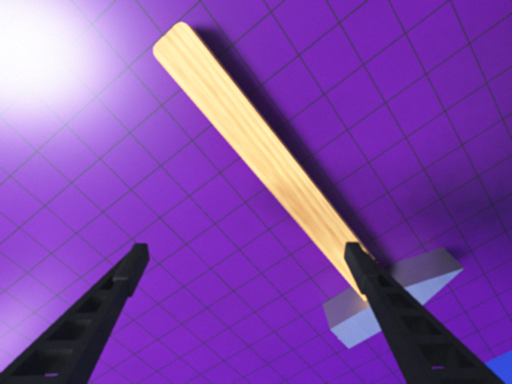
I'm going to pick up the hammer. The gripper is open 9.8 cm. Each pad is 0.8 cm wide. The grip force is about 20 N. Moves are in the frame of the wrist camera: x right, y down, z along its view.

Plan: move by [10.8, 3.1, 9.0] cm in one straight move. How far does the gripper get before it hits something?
About 13.1 cm

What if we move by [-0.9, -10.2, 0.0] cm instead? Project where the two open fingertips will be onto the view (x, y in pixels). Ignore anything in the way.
[131, 47] and [326, 49]

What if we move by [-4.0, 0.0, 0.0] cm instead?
[69, 251] and [265, 250]

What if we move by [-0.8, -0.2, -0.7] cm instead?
[127, 250] and [330, 248]

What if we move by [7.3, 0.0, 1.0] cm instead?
[293, 248] and [474, 246]
